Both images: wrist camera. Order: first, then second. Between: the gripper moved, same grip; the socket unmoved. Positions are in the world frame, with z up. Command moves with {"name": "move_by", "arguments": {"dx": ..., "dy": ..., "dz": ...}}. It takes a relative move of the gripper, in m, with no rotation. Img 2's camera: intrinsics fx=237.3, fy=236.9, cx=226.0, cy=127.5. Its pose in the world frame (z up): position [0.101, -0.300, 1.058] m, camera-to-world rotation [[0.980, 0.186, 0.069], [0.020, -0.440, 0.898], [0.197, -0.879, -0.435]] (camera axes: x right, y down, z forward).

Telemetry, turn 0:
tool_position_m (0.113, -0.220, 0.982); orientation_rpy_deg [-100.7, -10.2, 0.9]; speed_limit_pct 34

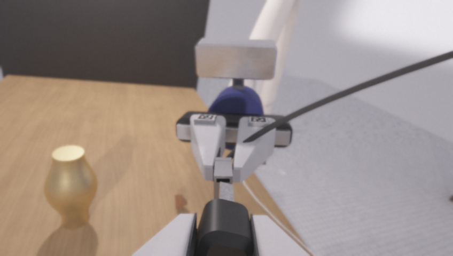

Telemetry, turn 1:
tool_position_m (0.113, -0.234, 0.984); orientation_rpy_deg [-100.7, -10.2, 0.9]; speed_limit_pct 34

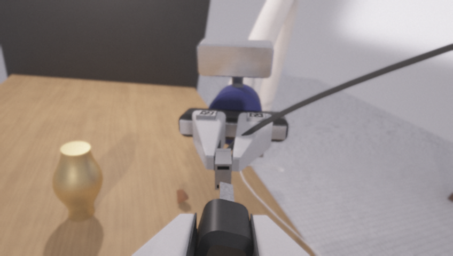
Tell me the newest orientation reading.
[-100.7, -10.2, 0.9]
